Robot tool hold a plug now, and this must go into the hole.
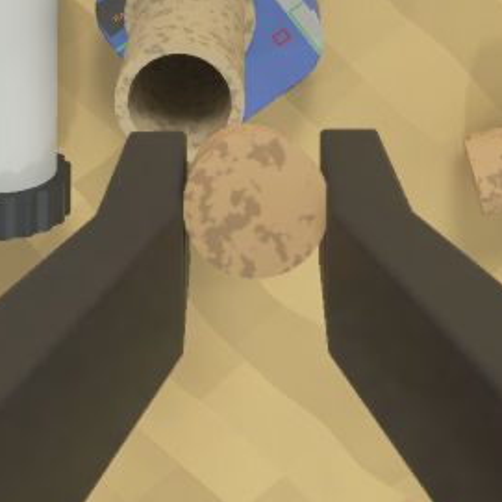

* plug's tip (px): (243, 168)
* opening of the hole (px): (179, 102)
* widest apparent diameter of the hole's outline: 104 px
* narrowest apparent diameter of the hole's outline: 97 px
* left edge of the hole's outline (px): (127, 99)
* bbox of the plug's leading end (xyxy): [198, 123, 287, 212]
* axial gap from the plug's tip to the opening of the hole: 24 mm
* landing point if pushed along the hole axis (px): (243, 109)
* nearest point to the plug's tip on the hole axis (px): (172, 160)
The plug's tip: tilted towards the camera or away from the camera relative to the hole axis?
away
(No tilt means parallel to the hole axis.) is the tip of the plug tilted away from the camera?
yes
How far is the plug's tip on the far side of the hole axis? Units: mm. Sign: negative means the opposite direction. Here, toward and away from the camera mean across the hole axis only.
1
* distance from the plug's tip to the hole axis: 10 mm
